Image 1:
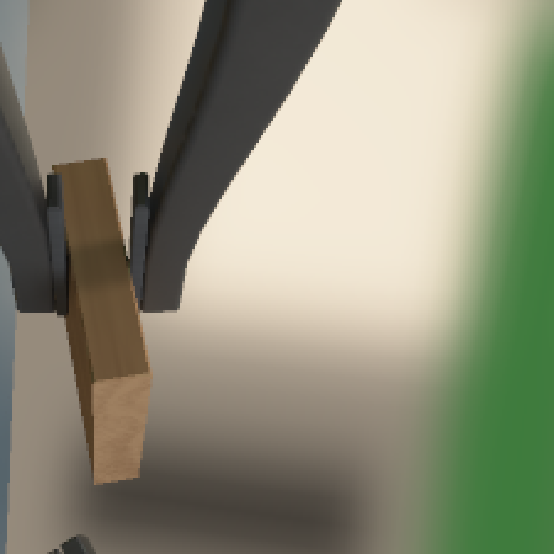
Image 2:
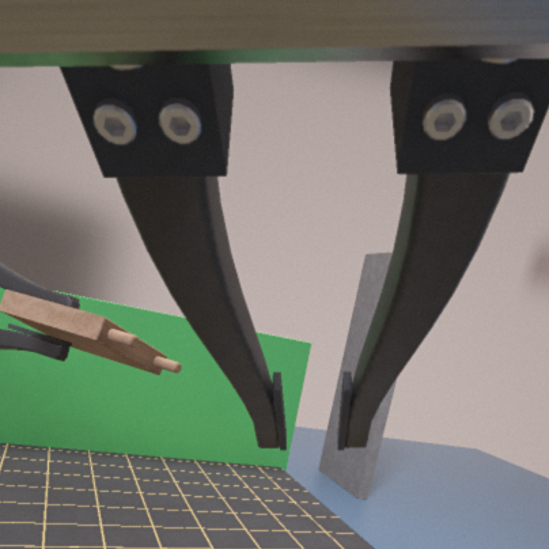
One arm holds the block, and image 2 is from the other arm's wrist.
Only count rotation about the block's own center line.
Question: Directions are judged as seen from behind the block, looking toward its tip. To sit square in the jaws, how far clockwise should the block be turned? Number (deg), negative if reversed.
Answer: 10
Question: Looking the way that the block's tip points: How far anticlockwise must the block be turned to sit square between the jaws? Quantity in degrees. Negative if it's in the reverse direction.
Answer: -10
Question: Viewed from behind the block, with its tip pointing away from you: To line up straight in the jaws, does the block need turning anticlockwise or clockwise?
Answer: clockwise
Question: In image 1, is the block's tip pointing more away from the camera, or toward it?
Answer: away
